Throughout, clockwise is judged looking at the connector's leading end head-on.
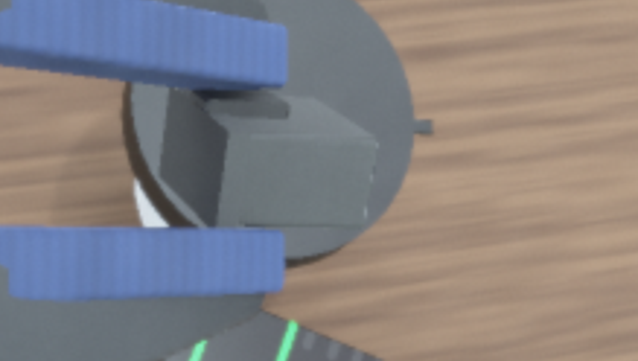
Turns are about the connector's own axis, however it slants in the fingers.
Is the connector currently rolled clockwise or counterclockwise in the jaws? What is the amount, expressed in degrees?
19° counterclockwise
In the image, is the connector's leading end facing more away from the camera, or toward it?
Away
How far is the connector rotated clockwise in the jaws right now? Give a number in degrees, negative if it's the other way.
-19
